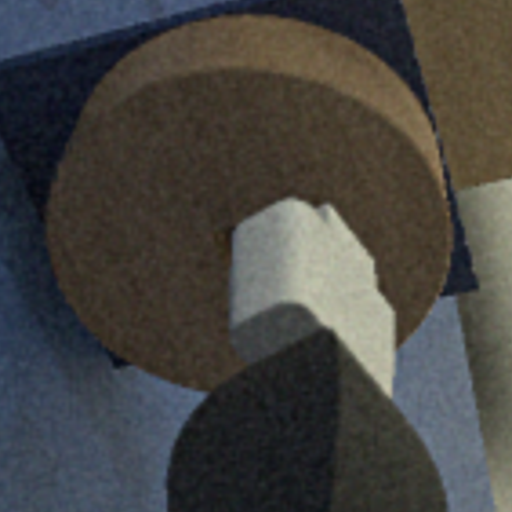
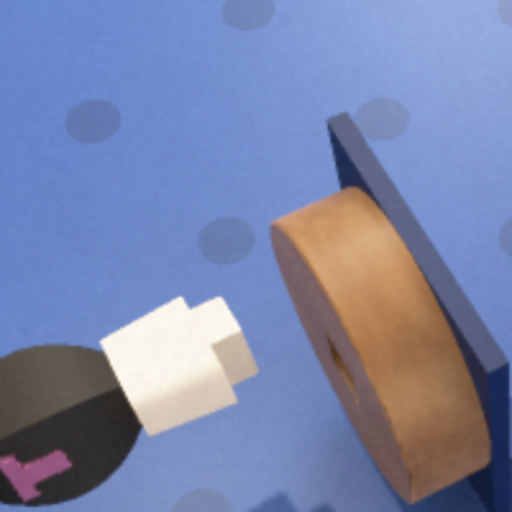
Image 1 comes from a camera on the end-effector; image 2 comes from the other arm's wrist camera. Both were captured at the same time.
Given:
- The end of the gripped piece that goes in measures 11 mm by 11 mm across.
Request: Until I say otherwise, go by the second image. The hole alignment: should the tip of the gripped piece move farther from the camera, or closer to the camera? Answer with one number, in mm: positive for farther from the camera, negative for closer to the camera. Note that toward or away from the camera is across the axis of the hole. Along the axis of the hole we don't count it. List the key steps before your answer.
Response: The second image: tip at (240,334), hole at (342,369)
The first image: tip at (315,249), hole at (259,254)
Let g be the gap along the axis, d the offset away from the second image's camera, and s the offset downward in the second image
s ≈ -14.0 mm
In the second image it looks 14.0 mm out along the axis: 0.99 g + 0.12 d = 14.0
In the first image it looks 7.2 mm across the axis (right is positive): -0.99 d - 0.15 s = 7.2
Solving: g = 14.8 mm, d = -5.2 mm
=> 5.2

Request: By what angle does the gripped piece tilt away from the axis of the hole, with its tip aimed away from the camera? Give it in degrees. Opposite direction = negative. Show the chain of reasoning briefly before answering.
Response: If it were straight, the gripped piece would be seen about 86° from end-on
It's seen about 86° from end-on
Its back end leans 86 - 86 = 0°
=> 0

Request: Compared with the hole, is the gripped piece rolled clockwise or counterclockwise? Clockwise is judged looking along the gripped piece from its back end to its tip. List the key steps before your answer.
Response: Across its tip, its midline runs from (231,313) to (248,354)
Matched to the hole, that would run from (234,319) to (245,348)
So it's rolled about 17° counterclockwise
=> Counterclockwise
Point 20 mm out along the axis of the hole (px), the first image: (250,348)
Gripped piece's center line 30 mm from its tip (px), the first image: (311,425)
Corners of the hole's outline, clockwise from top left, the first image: (209,231), (286,214), (308,276), (234,293)
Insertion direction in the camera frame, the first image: [0.00, -0.46, 0.89]
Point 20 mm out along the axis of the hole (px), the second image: (248,414)
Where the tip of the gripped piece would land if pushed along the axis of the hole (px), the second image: (312,300)
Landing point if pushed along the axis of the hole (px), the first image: (317,185)

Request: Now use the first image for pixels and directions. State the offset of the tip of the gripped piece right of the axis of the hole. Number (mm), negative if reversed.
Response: 7.7

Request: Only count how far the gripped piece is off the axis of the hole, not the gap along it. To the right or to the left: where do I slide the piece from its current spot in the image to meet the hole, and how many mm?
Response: To the left, 7.7 mm
